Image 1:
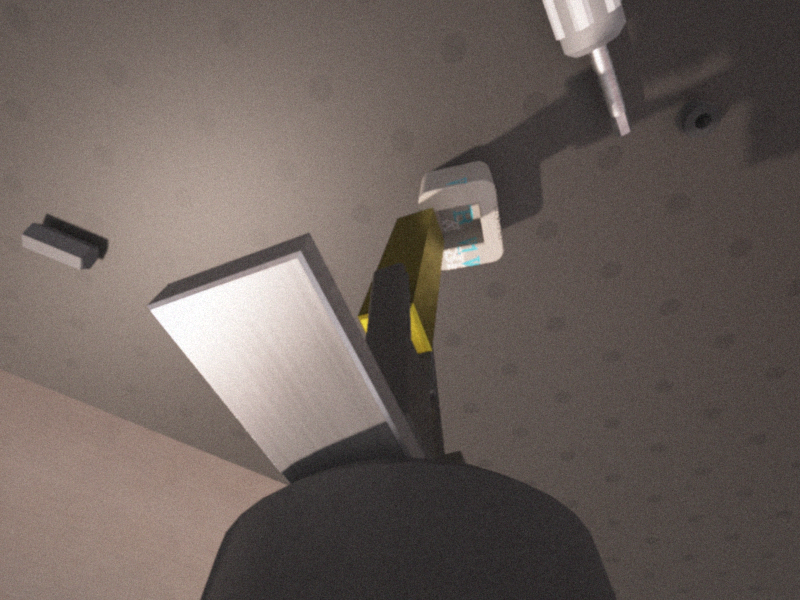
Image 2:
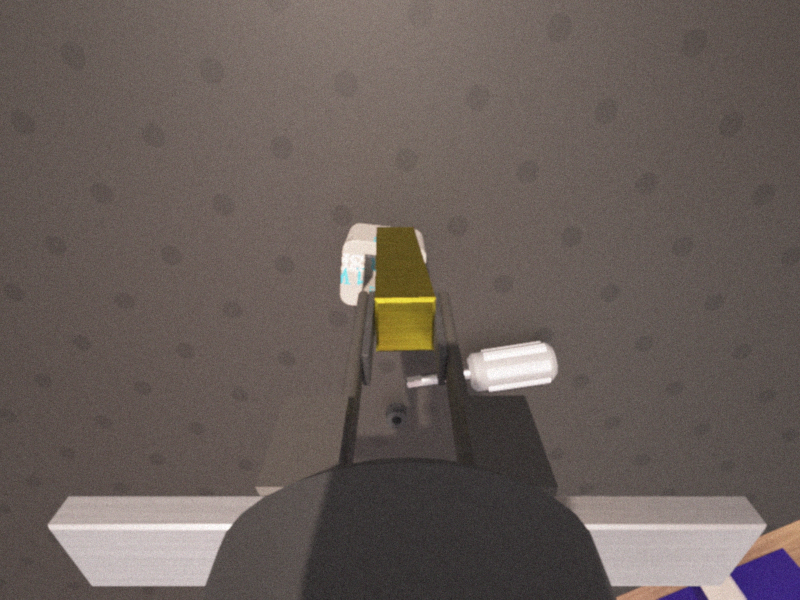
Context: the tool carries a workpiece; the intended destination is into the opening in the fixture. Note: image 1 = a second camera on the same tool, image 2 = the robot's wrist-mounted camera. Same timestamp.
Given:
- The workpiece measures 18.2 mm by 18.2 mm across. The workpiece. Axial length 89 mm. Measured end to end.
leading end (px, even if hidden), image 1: (421, 229)
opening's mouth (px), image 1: (460, 227)
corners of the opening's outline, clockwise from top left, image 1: (434, 212), (478, 203), (484, 243), (443, 250)
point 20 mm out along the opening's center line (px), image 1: (461, 245)
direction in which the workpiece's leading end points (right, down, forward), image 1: [0.13, -0.51, 0.85]
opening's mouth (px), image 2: (383, 276)
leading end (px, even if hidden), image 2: (395, 244)
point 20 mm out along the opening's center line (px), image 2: (381, 291)
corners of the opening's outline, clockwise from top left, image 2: (364, 254), (405, 259), (401, 296), (361, 292)
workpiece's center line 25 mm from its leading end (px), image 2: (397, 260)
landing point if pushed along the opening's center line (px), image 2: (395, 243)
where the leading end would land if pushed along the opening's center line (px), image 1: (421, 227)

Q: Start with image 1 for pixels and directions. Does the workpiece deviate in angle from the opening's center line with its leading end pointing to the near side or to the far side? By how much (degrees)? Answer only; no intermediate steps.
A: far side, 2 degrees

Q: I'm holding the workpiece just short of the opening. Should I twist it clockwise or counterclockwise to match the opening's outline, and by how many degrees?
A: Clockwise, 6 degrees.

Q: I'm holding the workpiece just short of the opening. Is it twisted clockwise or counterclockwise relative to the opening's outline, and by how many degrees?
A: Counterclockwise, 6 degrees.

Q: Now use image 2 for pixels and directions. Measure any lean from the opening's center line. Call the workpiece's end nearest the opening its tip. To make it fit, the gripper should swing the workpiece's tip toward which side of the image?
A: Right

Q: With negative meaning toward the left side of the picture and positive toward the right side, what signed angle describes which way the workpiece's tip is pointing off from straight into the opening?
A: -2°
